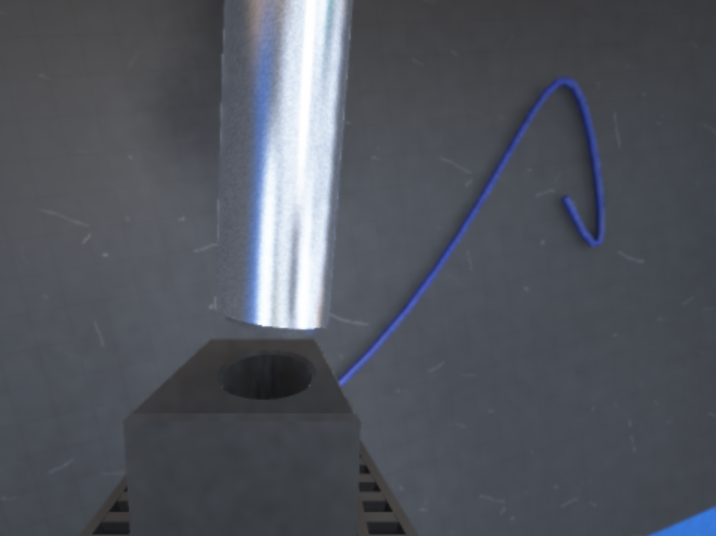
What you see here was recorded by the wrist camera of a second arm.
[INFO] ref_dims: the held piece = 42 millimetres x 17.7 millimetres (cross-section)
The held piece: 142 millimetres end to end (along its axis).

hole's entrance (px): (267, 368)
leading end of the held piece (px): (266, 319)
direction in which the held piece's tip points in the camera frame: [-0.06, 0.99, 0.16]
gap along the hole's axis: 13 mm
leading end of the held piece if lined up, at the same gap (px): (267, 311)
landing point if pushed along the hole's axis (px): (266, 387)
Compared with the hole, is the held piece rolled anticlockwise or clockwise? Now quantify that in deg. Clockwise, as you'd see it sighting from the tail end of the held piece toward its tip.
anticlockwise, 13°
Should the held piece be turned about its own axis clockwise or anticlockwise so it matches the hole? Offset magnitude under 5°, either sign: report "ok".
clockwise
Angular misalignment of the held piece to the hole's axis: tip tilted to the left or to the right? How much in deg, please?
left, 3°
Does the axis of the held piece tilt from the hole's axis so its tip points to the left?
yes
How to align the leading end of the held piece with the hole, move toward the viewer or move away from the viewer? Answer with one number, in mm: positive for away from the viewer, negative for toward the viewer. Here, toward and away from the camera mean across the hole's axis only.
15
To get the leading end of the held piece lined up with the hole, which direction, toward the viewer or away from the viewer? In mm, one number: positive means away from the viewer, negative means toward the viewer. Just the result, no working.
15
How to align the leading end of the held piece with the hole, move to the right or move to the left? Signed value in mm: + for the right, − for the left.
0
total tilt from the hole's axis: 3°
